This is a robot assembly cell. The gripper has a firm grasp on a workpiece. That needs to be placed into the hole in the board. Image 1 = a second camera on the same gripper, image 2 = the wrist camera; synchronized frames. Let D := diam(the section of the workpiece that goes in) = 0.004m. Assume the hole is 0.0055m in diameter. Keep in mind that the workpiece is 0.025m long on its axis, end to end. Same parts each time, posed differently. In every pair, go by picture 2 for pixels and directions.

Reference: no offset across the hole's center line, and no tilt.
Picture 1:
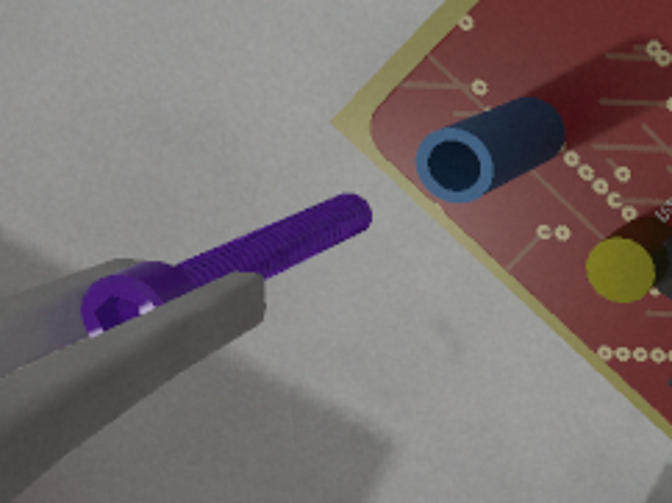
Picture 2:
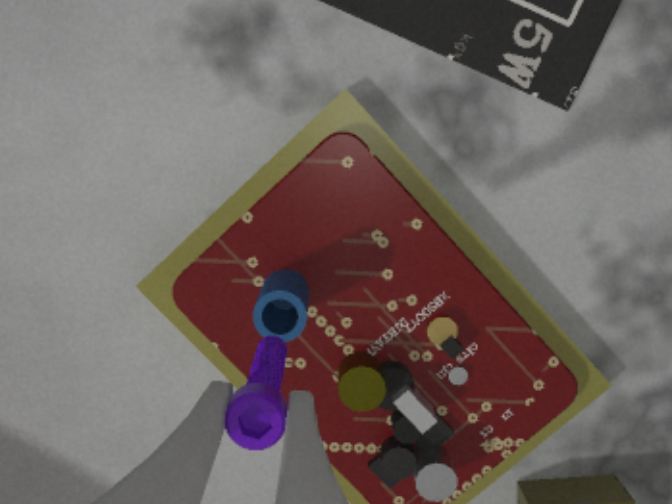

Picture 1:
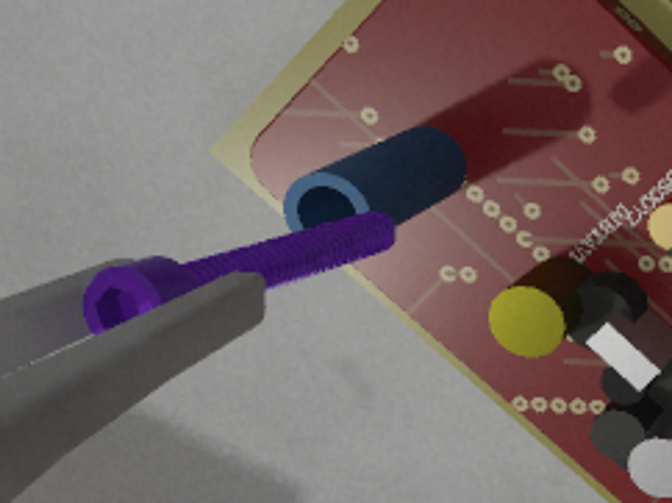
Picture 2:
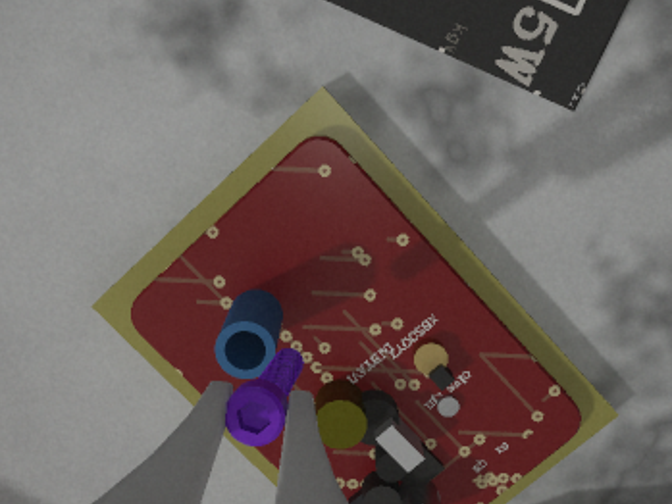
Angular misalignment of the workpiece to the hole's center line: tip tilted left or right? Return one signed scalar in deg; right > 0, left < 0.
7
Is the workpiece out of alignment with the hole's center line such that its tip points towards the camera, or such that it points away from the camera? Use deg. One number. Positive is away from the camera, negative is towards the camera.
6
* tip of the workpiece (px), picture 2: (288, 362)
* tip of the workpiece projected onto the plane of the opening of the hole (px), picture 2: (289, 356)

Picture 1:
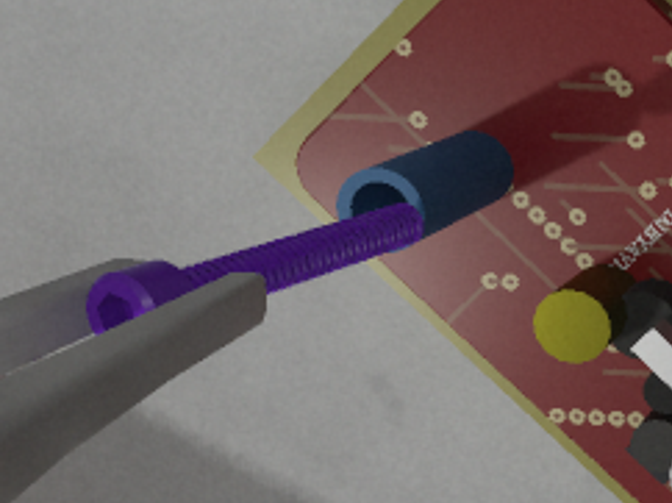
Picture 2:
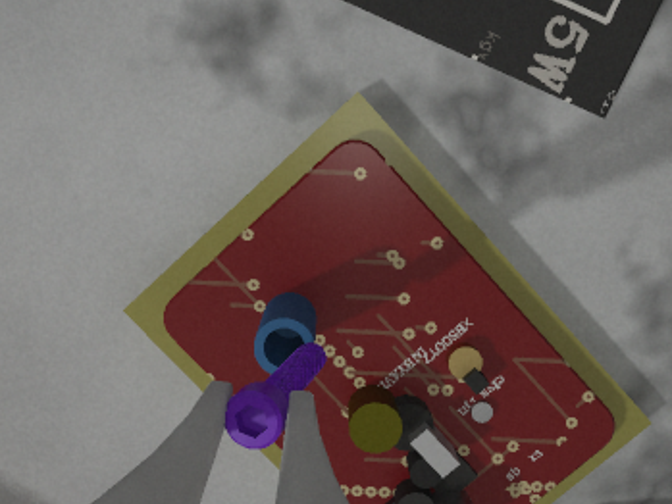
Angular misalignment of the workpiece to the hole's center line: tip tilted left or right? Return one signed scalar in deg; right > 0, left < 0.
13
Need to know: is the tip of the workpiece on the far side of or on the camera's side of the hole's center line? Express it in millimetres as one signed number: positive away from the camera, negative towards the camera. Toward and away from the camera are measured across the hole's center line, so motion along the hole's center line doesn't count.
0.0
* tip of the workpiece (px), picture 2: (311, 356)
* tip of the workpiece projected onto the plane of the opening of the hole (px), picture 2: (312, 351)
